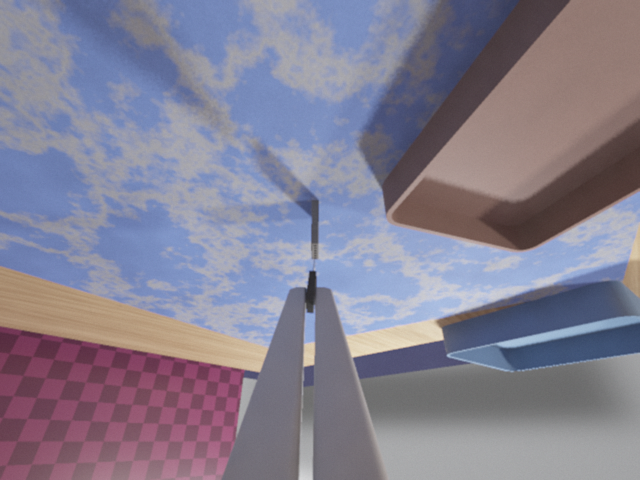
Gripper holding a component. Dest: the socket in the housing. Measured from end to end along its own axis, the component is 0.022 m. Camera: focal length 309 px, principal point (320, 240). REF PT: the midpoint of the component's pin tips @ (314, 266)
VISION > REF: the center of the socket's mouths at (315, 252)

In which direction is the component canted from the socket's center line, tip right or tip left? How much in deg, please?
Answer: Right, 6°
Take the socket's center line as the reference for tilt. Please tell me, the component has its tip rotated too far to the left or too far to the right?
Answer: Too far to the right.
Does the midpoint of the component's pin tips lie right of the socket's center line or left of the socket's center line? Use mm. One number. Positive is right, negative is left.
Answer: 0
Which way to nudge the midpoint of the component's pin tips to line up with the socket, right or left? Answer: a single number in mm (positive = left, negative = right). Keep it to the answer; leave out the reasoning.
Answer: 0
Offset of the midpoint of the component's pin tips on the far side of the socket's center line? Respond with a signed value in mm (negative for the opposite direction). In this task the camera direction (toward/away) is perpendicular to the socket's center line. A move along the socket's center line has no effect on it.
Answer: -1
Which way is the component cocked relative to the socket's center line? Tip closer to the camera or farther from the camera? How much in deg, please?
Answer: Farther, 1°
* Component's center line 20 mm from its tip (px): (310, 303)
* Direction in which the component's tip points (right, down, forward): [0.10, -0.83, 0.56]
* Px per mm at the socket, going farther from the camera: 1.0
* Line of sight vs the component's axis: 61°
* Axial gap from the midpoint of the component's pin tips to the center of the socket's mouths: 9 mm
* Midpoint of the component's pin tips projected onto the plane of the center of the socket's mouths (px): (314, 251)
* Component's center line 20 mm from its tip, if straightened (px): (314, 303)
